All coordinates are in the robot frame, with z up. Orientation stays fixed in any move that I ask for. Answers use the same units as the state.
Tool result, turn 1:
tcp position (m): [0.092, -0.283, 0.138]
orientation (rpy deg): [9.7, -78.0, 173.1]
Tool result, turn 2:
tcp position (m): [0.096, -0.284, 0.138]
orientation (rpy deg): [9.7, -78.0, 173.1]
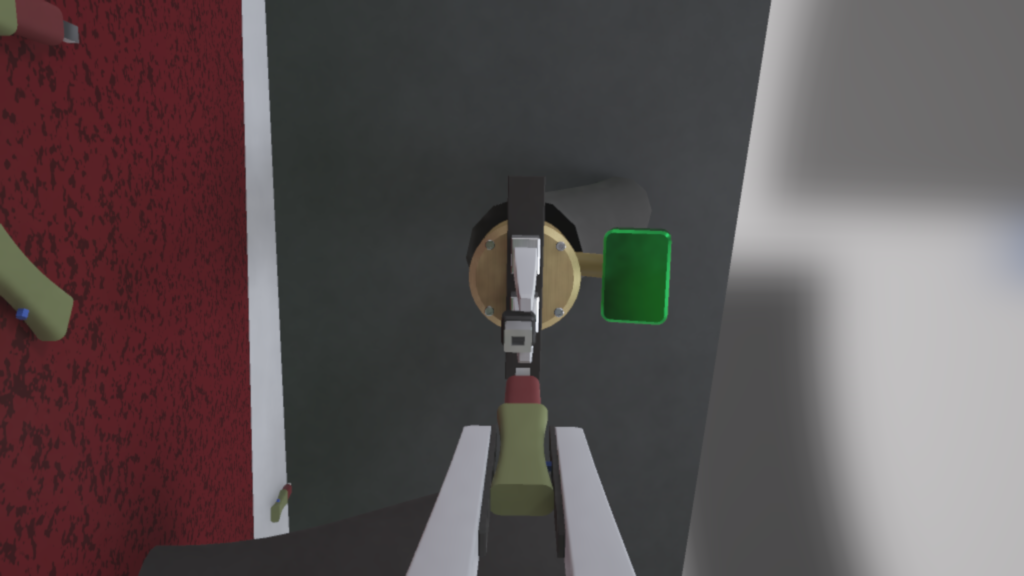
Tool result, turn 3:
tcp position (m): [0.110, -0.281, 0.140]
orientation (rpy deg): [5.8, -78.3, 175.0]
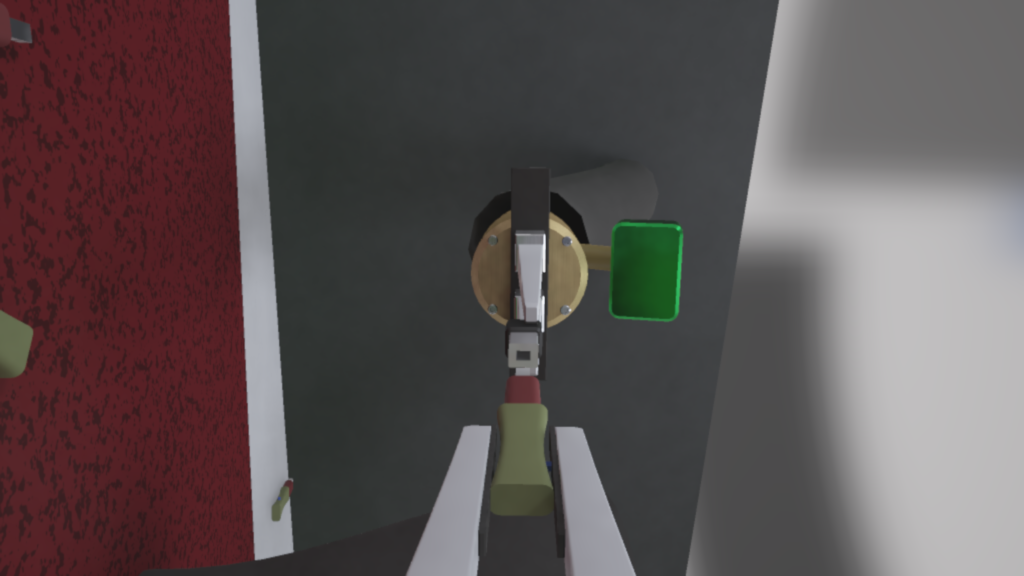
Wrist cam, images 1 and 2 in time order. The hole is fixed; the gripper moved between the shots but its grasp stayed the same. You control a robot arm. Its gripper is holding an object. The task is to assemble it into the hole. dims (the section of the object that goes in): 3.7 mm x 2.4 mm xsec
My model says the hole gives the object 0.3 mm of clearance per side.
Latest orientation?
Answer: [5.8, -78.3, 175.0]
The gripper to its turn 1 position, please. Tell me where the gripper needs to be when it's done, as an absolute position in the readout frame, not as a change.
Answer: [0.092, -0.283, 0.138]
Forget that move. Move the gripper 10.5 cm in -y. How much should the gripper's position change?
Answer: [0.000, -0.105, 0.000]
